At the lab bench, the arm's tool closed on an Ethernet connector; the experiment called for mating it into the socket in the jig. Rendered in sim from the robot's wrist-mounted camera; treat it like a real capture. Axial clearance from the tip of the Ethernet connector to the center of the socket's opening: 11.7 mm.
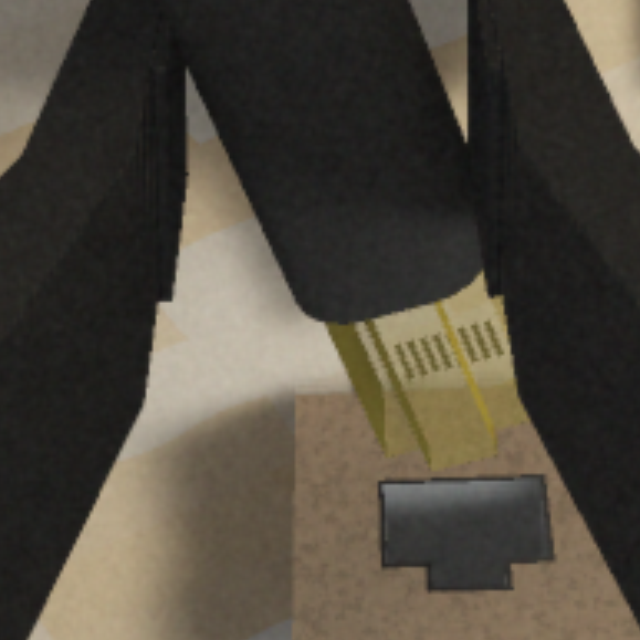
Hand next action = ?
Swing the Ethernet connector's back end 16.4 deg right, pivoting on its tip. Then push it straight in.
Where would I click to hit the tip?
[460, 405]
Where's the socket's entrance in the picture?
[464, 520]
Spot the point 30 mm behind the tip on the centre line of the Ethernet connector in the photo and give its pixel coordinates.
[325, 93]
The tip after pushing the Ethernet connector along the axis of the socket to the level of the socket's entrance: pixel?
[464, 518]
